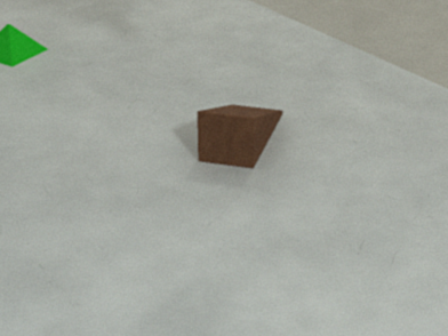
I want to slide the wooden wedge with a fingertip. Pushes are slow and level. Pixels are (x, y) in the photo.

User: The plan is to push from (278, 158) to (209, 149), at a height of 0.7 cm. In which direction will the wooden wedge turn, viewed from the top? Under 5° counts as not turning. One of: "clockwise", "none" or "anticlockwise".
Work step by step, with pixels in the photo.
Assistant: In the photo, it goes mostly left.
The center of mass is at (237, 128). Projected to the push's height, it's at (237, 136).
The push's line passes below the center of mass.
Pushing left, below the center of mass, turns it clockwise.
Answer: clockwise
